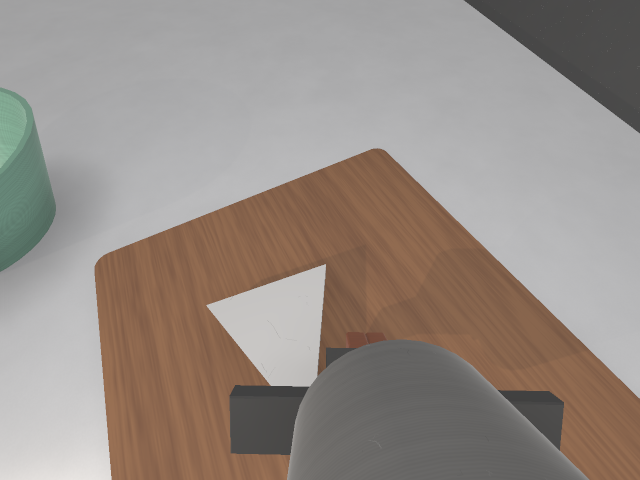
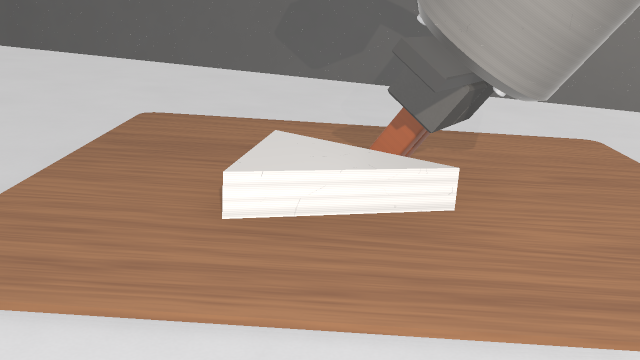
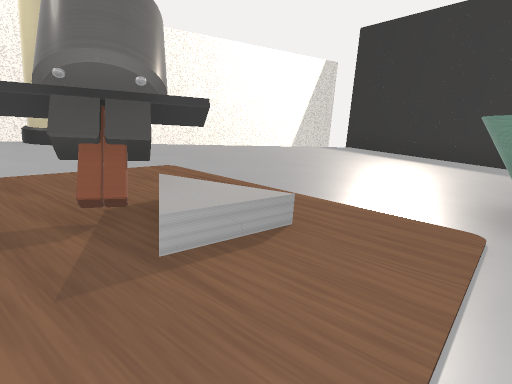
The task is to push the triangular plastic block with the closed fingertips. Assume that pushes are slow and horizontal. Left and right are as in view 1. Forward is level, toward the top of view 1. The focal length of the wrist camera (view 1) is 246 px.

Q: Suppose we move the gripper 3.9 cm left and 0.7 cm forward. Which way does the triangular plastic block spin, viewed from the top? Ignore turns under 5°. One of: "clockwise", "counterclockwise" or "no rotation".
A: no rotation
